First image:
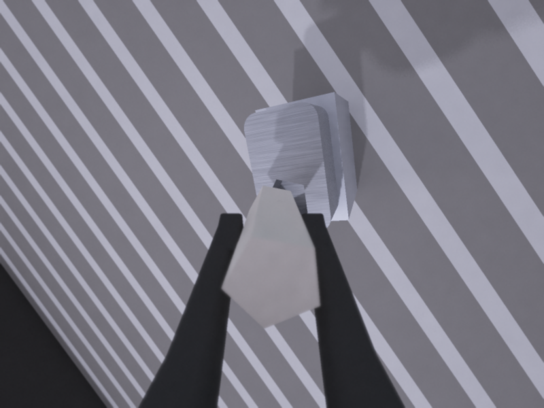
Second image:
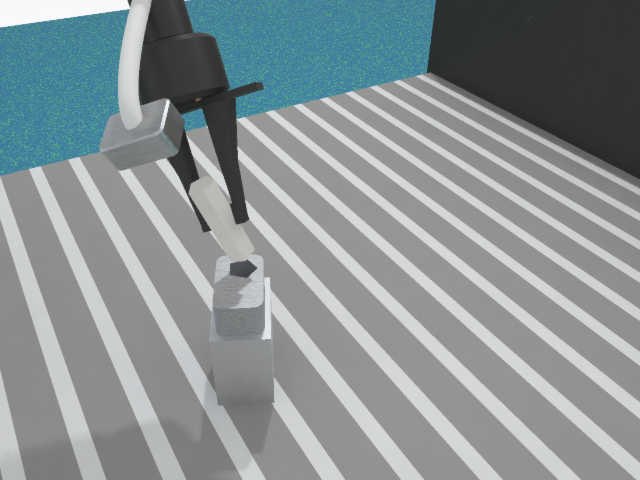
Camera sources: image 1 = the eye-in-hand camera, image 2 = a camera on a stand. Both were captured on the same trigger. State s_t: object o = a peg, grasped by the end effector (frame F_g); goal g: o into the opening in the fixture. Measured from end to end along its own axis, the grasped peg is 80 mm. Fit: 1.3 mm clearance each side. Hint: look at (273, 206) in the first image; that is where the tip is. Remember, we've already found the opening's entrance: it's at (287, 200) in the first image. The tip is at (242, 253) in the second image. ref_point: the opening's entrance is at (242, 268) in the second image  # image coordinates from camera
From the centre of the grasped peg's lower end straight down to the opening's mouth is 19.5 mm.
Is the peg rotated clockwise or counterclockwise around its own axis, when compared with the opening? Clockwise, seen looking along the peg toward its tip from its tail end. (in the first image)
Clockwise
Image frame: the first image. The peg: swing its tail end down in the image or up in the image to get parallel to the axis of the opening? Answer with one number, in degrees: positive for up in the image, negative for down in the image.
-4.9
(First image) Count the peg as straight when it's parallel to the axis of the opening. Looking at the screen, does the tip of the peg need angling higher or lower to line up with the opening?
Higher
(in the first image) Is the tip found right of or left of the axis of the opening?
Left
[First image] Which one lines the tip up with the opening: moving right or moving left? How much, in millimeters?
1.6 mm right
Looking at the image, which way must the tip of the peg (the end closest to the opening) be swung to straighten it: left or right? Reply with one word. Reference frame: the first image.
right
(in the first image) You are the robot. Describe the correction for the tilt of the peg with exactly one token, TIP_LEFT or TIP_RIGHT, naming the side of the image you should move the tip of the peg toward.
TIP_RIGHT
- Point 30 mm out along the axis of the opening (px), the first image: (268, 216)
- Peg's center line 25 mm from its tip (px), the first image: (273, 219)
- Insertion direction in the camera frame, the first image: [0.35, -0.28, 0.89]
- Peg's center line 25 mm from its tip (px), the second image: (230, 233)
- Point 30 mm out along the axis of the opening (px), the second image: (240, 242)
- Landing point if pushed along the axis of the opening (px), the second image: (243, 270)
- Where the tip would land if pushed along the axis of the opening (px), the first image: (284, 197)
